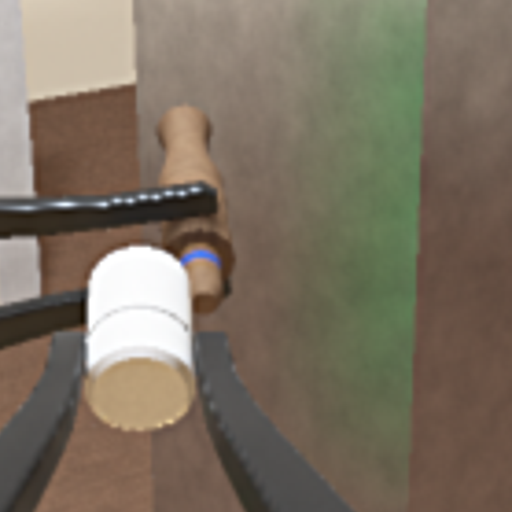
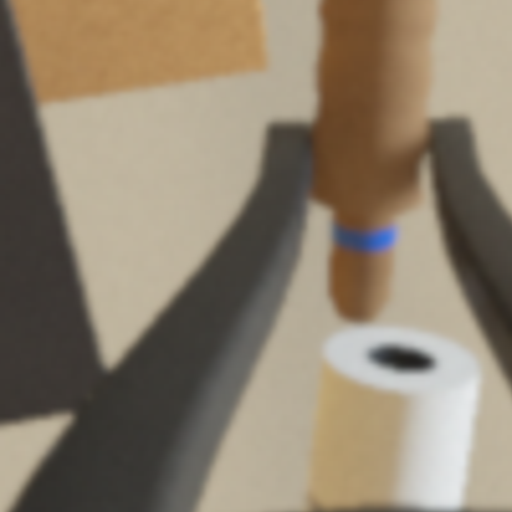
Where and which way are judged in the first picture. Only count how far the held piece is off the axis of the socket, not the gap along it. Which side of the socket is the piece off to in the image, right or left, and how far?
Right, 9 mm
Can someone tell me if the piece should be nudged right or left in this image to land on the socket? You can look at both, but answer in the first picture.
It should be nudged left.
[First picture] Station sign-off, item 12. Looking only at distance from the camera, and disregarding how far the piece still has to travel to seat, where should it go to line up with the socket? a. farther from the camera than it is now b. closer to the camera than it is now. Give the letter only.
b
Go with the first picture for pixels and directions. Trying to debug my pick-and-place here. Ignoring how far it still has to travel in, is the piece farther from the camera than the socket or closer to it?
Farther
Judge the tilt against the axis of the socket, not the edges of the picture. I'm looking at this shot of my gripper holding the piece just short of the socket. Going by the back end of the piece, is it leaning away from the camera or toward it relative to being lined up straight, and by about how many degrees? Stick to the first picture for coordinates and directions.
Away from the camera, 4°
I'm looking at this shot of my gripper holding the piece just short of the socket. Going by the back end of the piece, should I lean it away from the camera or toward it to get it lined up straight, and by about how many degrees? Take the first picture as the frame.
Toward the camera, 4°
